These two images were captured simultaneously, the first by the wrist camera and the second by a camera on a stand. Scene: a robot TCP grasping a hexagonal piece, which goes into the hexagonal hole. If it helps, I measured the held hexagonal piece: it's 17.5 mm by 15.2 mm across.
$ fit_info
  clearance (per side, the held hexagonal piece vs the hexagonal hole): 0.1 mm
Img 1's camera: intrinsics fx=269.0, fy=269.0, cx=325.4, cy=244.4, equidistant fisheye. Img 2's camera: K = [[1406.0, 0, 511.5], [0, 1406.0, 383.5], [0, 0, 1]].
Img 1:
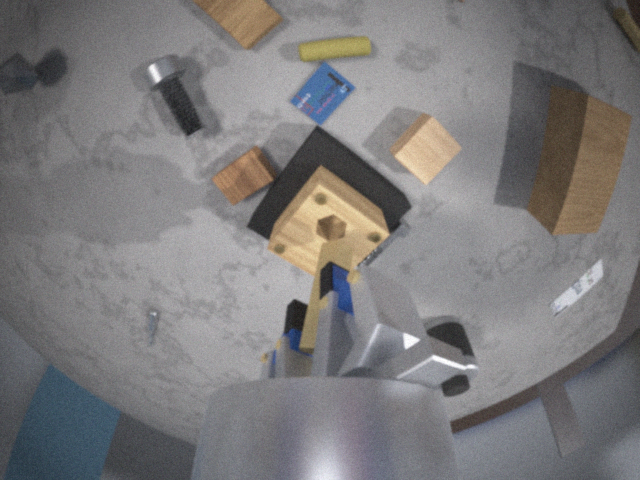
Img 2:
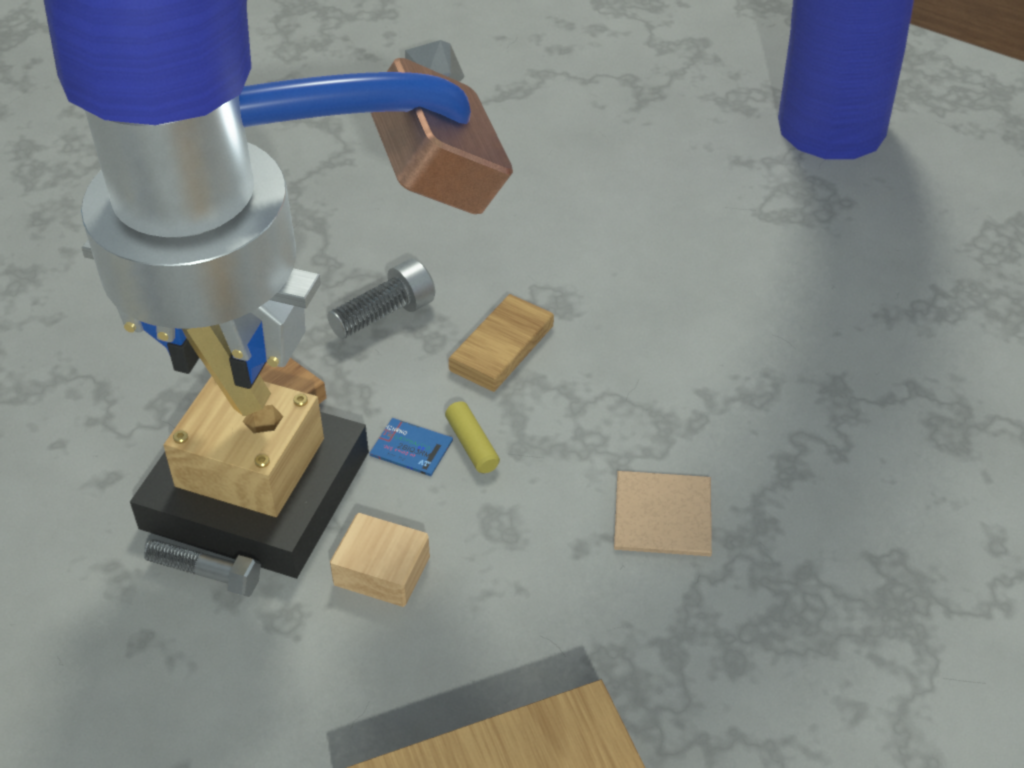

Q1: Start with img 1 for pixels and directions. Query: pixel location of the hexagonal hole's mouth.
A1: (331, 228)

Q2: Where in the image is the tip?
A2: (336, 250)

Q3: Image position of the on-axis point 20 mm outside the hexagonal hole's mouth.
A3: (331, 251)

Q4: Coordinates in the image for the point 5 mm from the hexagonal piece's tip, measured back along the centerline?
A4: (335, 259)

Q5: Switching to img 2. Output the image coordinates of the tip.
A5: (252, 401)

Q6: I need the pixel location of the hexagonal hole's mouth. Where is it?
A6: (263, 418)

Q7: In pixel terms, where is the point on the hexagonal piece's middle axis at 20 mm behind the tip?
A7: (231, 368)

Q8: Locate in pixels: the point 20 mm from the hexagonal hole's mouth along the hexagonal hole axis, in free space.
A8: (256, 387)

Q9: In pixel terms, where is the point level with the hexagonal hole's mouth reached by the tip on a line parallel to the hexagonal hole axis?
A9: (257, 424)

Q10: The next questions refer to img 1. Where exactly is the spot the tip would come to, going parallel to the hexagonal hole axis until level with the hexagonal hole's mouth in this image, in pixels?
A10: (336, 233)

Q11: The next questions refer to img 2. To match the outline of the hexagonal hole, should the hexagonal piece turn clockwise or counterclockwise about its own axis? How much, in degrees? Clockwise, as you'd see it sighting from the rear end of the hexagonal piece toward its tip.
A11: 2° clockwise

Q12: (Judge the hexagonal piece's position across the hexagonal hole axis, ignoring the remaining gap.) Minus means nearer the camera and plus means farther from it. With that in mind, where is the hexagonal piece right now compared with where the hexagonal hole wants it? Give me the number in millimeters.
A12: -2.8 mm

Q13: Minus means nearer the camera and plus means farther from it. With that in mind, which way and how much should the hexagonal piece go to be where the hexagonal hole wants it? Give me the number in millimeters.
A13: +2.8 mm

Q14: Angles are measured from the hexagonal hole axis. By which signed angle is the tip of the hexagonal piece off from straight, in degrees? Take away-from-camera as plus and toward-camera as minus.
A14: -8°

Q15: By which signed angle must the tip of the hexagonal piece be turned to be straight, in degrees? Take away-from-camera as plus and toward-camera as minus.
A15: +8°

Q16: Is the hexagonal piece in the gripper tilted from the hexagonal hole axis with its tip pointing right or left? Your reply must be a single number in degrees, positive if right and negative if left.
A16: +17
